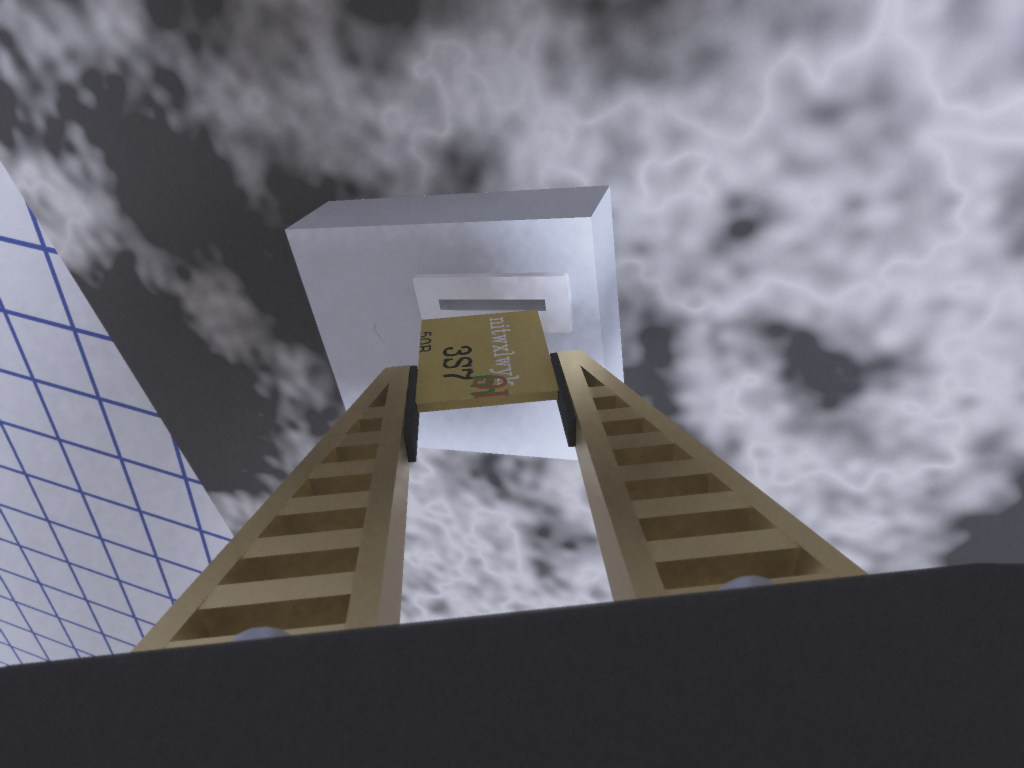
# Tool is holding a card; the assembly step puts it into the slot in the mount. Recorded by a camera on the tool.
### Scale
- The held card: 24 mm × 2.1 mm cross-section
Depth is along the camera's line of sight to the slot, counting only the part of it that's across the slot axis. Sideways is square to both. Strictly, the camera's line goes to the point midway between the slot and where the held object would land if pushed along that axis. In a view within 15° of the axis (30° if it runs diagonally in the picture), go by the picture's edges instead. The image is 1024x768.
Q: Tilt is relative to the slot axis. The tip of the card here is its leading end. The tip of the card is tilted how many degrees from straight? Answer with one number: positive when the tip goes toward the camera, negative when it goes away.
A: -15°
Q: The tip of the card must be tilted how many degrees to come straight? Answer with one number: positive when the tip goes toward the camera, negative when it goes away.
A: +15°
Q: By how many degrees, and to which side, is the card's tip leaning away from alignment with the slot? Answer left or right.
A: 16 degrees, left
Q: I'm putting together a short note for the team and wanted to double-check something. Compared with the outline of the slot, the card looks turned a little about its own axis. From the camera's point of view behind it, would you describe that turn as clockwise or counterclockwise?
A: Clockwise
